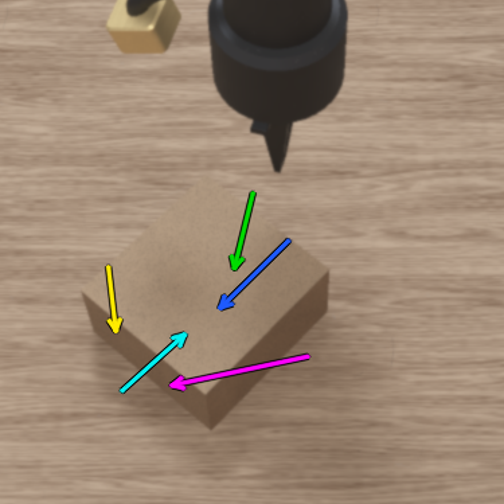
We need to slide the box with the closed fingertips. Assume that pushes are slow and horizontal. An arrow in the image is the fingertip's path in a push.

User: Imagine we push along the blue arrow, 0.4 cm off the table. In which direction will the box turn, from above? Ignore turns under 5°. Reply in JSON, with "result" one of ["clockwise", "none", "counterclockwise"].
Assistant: {"result": "none"}
